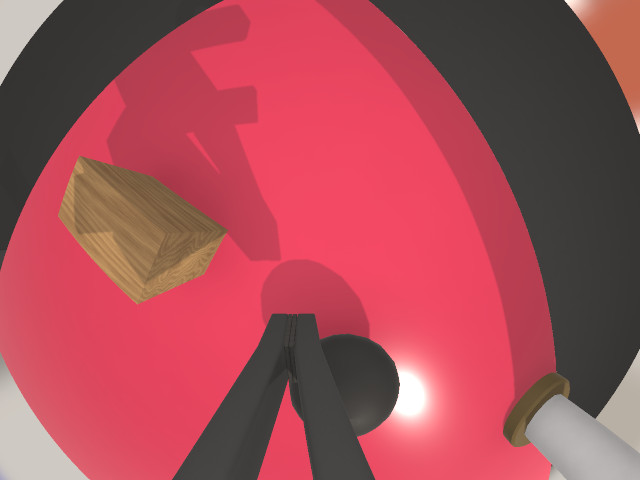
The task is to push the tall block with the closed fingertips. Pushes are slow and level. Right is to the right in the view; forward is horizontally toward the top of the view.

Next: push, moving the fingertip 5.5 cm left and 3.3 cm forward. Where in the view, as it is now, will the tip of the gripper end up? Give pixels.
[172, 254]

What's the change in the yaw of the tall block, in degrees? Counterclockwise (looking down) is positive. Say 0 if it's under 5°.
0

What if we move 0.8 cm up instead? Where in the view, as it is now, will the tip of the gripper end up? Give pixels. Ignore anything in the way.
[292, 340]
